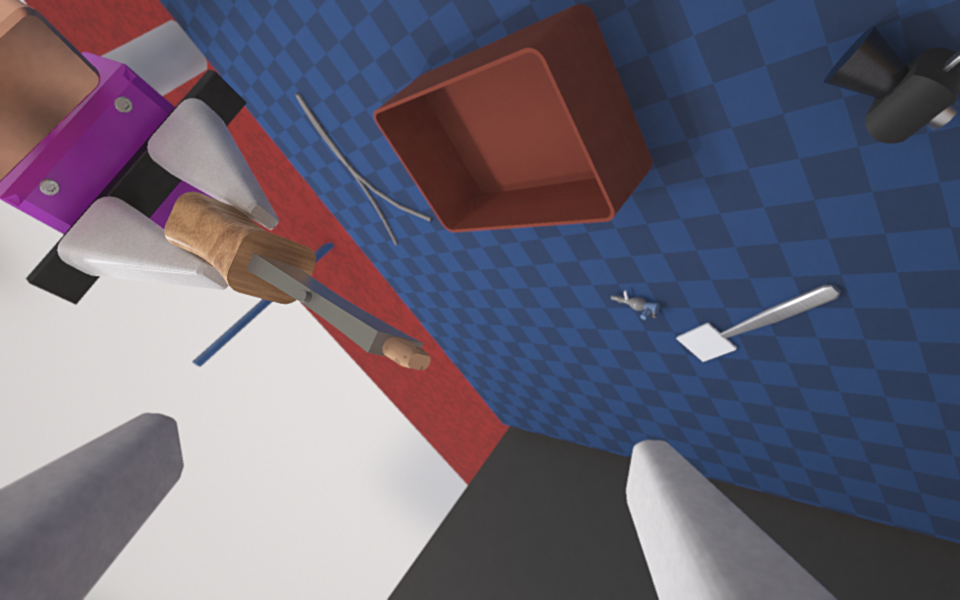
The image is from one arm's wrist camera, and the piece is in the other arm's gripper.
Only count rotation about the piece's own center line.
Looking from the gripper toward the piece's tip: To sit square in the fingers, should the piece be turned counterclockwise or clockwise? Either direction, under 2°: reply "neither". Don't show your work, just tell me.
Counterclockwise
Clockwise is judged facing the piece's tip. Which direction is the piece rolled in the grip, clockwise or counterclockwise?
Counterclockwise
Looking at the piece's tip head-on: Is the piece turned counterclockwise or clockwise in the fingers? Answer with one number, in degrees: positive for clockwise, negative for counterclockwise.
-15
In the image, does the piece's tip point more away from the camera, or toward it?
Toward
